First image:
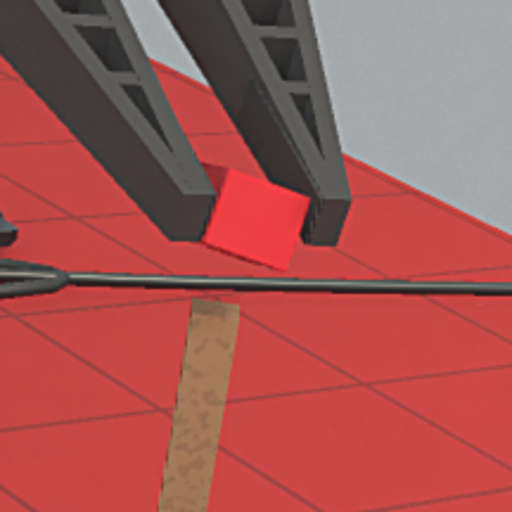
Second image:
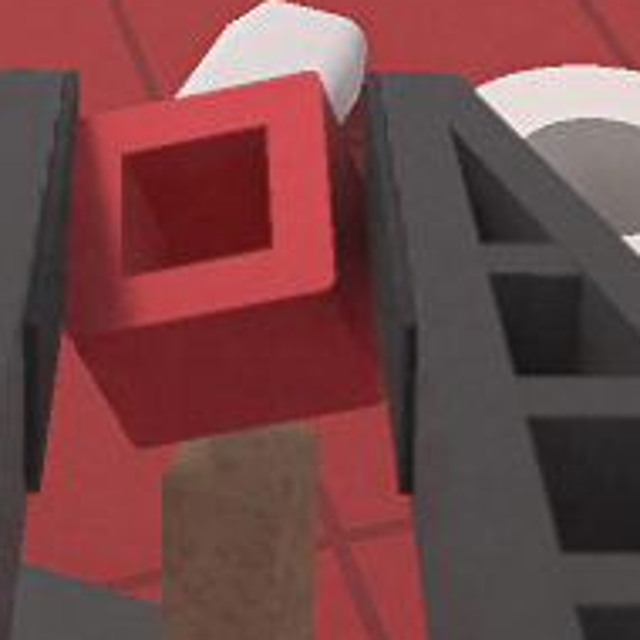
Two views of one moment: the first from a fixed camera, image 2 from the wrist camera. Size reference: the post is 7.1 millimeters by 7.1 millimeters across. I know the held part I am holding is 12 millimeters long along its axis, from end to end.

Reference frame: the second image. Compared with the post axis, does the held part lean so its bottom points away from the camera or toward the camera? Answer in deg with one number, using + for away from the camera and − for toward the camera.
14
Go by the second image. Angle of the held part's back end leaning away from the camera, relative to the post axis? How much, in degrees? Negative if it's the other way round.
-14
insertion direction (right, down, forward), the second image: [-0.01, 0.86, 0.51]
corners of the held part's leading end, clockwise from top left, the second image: (131, 238), (370, 189), (389, 406), (131, 454)
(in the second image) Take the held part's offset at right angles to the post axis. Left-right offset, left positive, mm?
-0.6 mm
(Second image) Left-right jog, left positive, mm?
0.6 mm
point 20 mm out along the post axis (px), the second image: (244, 184)
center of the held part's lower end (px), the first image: (224, 252)
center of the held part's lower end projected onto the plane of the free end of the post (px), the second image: (252, 439)
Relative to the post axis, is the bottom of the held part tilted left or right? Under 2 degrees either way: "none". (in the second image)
right
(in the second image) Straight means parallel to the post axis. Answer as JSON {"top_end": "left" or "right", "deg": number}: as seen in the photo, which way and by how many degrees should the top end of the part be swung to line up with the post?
{"top_end": "right", "deg": 16}
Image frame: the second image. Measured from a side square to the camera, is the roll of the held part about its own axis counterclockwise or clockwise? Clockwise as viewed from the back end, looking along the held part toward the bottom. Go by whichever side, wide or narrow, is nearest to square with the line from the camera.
clockwise
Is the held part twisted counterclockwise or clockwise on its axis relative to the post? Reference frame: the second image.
counterclockwise
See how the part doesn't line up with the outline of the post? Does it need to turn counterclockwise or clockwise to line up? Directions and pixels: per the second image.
clockwise
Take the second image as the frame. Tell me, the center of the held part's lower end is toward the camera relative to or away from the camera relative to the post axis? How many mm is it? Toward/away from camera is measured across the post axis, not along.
1.1 mm away
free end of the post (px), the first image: (215, 308)
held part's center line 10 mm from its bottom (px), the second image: (203, 216)
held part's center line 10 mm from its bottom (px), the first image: (246, 189)
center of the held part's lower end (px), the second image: (254, 318)
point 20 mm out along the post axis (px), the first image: (237, 182)
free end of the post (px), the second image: (241, 453)
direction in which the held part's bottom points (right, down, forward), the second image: [0.28, 0.69, 0.67]
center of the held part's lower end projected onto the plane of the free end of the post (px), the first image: (214, 311)
